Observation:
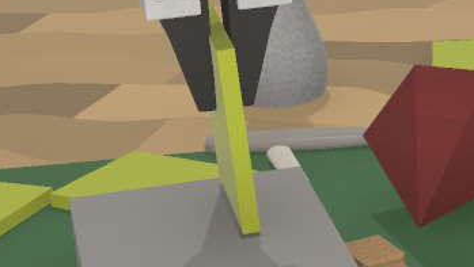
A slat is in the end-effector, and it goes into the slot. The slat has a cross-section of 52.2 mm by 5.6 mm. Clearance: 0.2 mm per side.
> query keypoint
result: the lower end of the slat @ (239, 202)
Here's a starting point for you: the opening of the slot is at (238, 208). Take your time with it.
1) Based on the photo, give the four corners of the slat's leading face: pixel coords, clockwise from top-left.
(219, 174), (235, 171), (260, 231), (243, 234)
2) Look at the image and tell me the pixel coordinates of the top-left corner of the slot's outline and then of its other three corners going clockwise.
(218, 183), (235, 181), (259, 235), (241, 238)
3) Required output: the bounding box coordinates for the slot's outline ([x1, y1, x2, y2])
[218, 181, 259, 238]
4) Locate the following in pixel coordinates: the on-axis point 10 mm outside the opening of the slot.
(235, 181)
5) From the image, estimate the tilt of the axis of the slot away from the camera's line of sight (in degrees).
69
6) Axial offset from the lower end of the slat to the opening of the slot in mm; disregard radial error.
3.7 mm
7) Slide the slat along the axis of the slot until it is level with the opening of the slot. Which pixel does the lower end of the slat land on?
(240, 212)
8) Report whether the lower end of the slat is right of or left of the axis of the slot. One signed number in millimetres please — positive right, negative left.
0.4
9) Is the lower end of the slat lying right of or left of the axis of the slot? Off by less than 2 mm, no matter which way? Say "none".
none
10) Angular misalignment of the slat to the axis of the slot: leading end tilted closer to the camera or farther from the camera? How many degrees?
3° farther
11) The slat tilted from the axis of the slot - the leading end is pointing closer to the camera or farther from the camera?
farther
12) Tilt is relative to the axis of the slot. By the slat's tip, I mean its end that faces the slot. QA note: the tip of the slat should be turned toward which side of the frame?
Left
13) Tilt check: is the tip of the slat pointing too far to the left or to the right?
right
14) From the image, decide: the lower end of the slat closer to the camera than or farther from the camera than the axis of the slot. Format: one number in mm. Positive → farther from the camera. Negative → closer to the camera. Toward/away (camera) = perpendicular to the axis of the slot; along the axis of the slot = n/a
-3.7
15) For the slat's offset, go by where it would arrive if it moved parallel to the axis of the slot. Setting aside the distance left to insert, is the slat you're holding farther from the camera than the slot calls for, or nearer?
Nearer
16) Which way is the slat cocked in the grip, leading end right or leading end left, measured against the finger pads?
right
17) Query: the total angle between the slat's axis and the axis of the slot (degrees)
4
